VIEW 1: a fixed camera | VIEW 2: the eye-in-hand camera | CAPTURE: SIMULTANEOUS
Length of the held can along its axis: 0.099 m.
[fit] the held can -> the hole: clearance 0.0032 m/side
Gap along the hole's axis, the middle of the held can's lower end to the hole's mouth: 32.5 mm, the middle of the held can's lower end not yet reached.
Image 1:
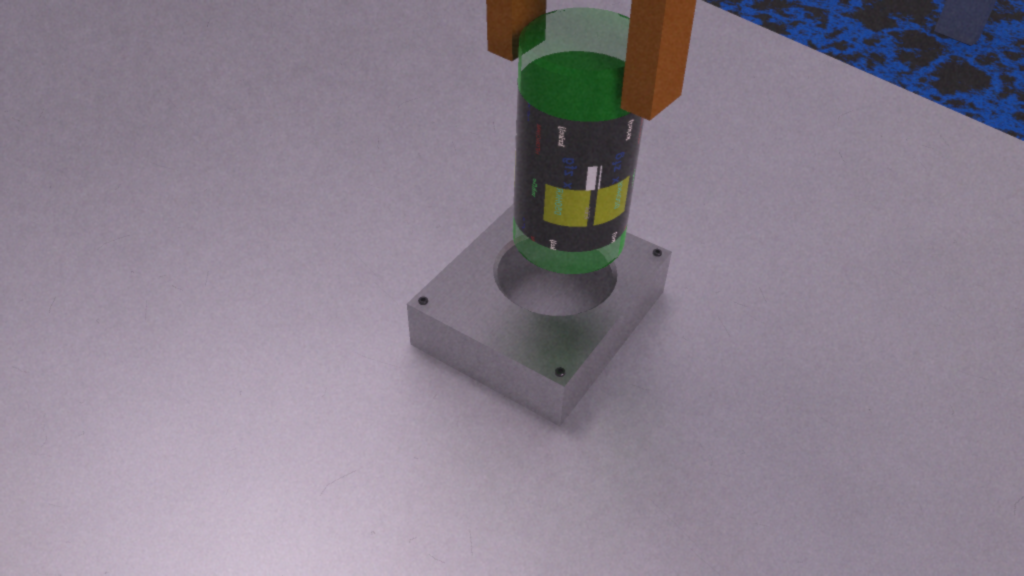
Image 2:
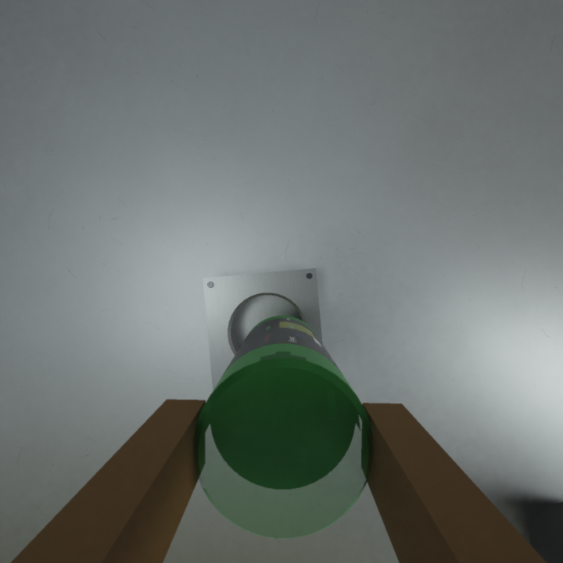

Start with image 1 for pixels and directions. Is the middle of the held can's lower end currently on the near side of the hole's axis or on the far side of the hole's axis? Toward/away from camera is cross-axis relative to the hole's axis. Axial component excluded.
Near side
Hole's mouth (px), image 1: (555, 270)
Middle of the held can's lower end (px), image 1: (568, 238)
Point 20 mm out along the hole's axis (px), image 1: (557, 239)
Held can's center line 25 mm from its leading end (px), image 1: (572, 194)
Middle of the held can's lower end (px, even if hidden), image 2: (281, 354)
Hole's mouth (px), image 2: (267, 332)
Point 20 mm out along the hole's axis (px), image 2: (266, 338)
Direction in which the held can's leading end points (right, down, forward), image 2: [0.00, 0.00, 1.00]
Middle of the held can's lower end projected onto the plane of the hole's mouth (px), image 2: (281, 342)
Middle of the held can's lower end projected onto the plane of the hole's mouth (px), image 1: (563, 289)
